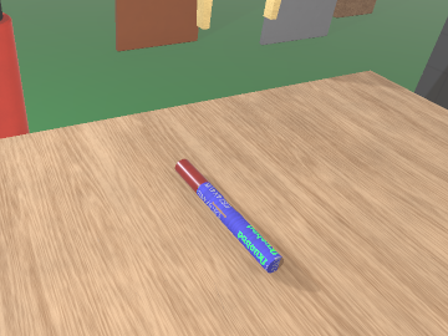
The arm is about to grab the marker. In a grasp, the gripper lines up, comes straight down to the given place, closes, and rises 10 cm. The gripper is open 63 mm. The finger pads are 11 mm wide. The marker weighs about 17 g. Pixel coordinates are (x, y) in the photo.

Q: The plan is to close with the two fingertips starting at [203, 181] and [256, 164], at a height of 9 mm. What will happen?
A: A finger hits the marker on the way in.
